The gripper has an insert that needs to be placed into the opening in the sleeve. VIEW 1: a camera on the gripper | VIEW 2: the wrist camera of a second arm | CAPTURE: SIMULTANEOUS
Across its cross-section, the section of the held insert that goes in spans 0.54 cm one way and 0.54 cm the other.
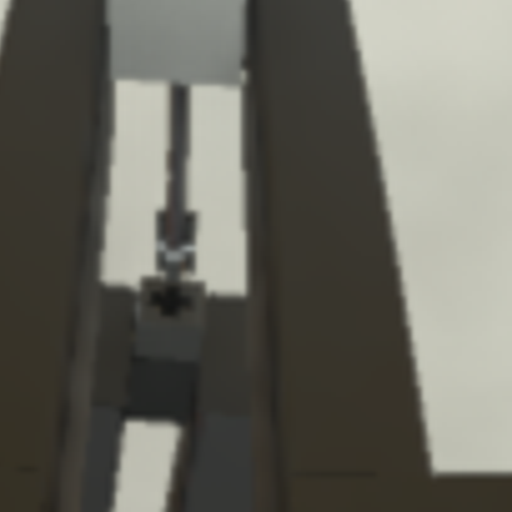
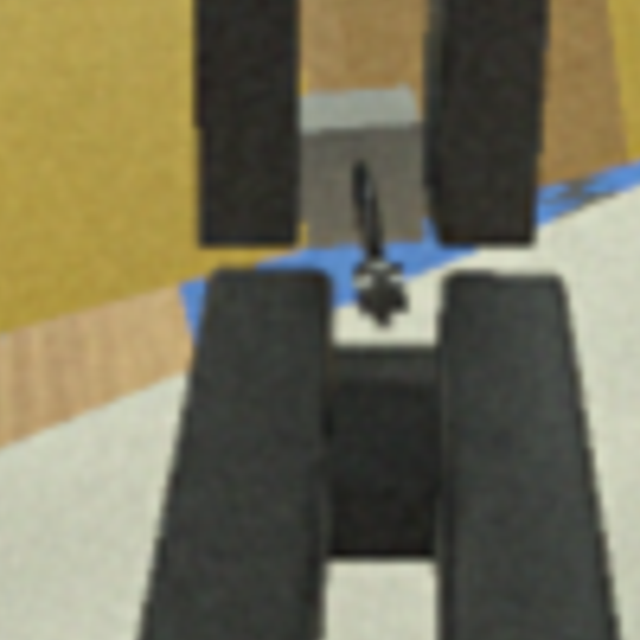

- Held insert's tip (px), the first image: (175, 269)
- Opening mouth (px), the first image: (171, 300)
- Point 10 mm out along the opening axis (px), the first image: (178, 252)
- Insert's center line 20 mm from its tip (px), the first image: (178, 150)
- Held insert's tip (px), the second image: (383, 307)
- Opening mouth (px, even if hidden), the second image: (385, 380)
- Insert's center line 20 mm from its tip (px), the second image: (370, 234)
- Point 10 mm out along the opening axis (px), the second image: (385, 329)
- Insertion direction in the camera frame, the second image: [-0.04, 0.54, -0.84]
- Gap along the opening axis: 9.6 mm
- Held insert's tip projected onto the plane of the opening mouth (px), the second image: (382, 356)
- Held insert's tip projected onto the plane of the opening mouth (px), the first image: (168, 315)
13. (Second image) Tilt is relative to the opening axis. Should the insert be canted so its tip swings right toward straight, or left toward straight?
Left
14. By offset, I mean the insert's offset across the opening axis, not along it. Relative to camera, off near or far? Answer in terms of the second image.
Near
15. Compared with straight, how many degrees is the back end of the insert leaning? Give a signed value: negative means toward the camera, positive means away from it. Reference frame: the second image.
+5°
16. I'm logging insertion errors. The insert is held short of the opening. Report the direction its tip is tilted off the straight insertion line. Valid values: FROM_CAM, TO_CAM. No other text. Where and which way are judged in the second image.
TO_CAM
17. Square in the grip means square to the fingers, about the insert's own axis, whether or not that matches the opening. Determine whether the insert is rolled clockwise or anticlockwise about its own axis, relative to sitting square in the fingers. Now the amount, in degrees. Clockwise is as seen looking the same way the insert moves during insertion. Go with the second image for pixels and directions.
Can't tell exactly from this view: probably between 26 degrees clockwise and 7 degrees anticlockwise. I'd look again from closer, or from another side.
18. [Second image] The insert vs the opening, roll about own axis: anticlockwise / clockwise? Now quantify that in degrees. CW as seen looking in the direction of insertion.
Unclear from this view: probably between 11 degrees clockwise and 23 degrees anticlockwise. I'd look again from closer, or from another side.
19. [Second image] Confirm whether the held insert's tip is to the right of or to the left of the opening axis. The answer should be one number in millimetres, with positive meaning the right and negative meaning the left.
-0.3
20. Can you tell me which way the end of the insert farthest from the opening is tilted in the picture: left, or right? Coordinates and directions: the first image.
Left
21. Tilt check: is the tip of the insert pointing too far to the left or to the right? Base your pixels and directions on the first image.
right
